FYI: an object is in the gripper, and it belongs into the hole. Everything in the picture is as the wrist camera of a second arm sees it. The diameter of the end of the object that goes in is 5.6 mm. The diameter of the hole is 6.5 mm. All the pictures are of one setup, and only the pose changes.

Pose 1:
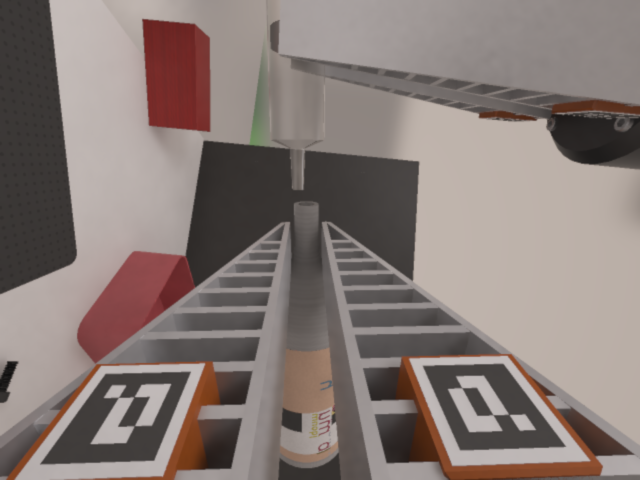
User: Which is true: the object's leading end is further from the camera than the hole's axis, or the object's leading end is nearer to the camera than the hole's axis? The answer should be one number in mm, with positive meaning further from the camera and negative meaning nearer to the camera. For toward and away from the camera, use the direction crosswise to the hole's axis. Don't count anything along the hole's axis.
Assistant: 1.5
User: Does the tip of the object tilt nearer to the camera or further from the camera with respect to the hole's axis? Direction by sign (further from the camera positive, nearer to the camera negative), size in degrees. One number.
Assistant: -3.5
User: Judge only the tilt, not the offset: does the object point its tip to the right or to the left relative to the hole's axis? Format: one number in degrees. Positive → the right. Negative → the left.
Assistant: -0.2
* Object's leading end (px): (297, 189)
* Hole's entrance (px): (306, 204)
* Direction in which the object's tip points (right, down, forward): [-0.01, 0.96, 0.28]

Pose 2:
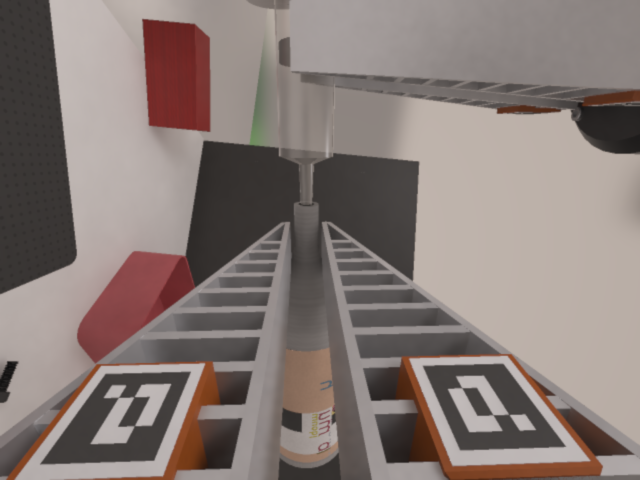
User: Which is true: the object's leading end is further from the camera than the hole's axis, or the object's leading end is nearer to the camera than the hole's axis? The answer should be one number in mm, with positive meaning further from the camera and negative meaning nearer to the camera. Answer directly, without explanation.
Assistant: 0.0
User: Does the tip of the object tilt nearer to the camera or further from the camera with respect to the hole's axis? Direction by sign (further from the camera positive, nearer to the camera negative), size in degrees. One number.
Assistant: 0.0
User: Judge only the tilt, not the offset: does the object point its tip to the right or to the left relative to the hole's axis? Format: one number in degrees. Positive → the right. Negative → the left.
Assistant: 0.0
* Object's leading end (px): (306, 203)
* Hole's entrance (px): (306, 204)
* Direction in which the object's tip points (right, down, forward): [-0.01, 0.94, 0.34]

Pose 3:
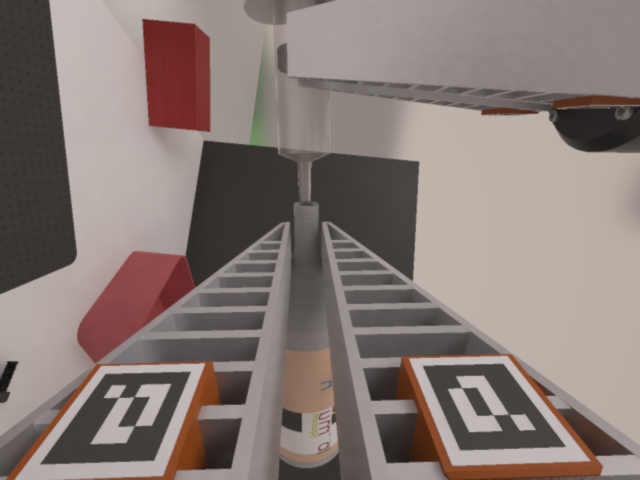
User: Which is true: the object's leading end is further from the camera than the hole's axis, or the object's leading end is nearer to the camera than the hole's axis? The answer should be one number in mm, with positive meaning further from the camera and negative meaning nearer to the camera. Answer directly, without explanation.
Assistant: 4.0
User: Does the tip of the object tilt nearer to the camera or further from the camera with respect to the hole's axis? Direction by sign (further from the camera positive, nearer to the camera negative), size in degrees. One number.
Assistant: -6.3
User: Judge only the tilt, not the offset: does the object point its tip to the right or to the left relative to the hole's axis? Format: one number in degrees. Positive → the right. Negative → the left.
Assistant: 0.9
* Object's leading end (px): (305, 200)
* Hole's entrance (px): (306, 204)
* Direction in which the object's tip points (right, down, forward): [0.01, 0.97, 0.24]

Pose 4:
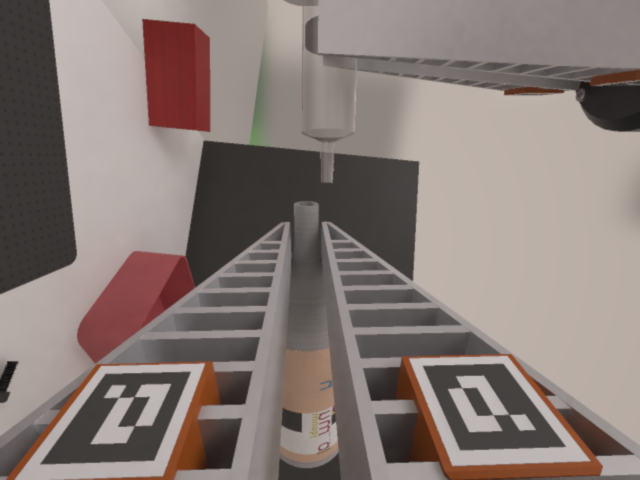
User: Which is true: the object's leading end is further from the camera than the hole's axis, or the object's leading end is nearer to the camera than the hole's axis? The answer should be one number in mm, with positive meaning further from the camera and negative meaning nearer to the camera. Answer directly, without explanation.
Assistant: 1.2
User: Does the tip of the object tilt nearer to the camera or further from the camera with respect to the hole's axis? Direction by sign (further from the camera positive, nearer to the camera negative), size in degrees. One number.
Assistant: -10.3
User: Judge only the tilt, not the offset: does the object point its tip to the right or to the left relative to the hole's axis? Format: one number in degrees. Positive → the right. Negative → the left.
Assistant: -0.5
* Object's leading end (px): (326, 182)
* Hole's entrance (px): (306, 204)
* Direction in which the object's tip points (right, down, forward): [-0.02, 0.99, 0.17]

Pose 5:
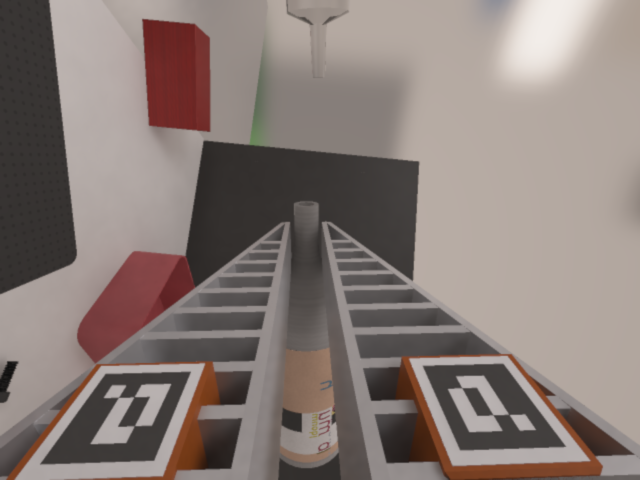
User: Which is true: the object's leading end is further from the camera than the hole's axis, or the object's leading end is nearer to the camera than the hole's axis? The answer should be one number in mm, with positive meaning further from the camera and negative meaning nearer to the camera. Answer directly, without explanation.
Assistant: 1.6
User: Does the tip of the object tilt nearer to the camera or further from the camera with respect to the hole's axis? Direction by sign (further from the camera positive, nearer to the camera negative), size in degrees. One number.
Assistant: 9.2
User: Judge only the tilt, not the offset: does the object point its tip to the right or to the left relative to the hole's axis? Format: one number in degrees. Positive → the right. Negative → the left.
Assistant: 1.6
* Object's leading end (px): (318, 77)
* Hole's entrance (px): (306, 204)
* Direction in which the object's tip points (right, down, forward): [0.02, 0.87, 0.49]

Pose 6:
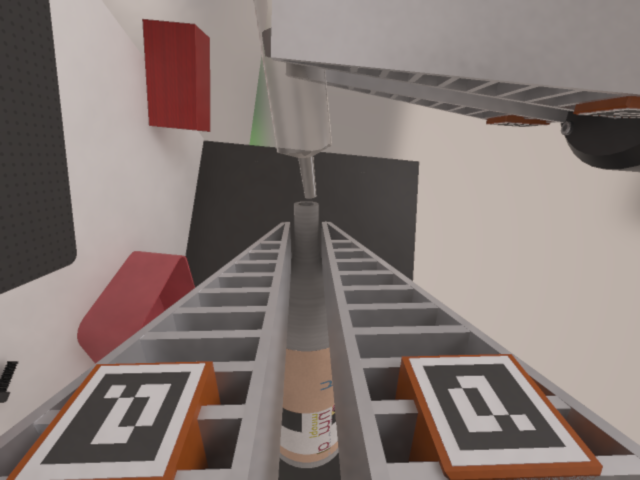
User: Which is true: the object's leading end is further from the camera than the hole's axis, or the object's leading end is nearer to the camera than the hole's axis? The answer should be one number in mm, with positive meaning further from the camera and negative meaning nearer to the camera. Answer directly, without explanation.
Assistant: -1.0
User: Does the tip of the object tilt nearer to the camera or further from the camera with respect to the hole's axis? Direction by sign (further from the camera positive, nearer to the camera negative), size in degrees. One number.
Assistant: 3.4
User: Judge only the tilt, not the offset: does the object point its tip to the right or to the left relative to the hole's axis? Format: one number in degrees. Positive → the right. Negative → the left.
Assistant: 7.0
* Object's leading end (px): (310, 196)
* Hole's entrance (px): (306, 204)
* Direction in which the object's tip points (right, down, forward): [0.12, 0.91, 0.40]

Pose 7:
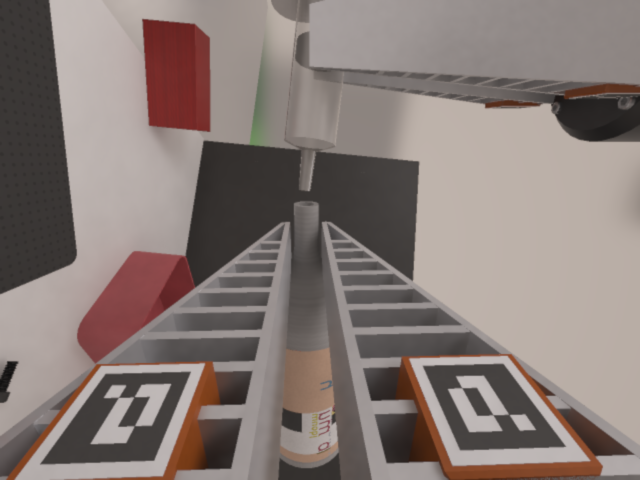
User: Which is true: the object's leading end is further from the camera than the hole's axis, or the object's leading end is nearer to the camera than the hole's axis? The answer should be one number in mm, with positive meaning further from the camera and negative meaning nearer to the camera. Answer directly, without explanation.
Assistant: 2.3
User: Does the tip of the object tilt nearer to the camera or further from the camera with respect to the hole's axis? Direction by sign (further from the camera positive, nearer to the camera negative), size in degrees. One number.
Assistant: -13.3
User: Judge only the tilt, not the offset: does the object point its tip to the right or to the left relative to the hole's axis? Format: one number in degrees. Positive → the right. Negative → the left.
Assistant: -6.7
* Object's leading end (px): (304, 190)
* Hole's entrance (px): (306, 204)
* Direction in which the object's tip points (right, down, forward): [-0.12, 0.99, 0.11]

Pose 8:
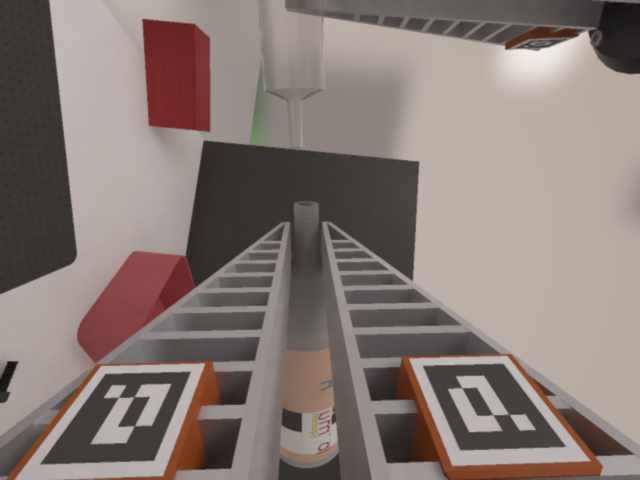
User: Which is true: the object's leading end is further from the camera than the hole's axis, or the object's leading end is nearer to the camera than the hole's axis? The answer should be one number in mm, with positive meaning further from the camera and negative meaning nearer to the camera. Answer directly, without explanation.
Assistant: -4.4
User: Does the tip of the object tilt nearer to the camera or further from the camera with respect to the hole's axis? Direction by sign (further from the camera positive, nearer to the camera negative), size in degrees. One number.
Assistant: 1.9
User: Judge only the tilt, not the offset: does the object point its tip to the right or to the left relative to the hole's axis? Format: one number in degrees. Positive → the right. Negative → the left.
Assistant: 1.9
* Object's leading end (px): (297, 147)
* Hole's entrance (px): (306, 204)
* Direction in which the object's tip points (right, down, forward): [0.03, 0.93, 0.37]
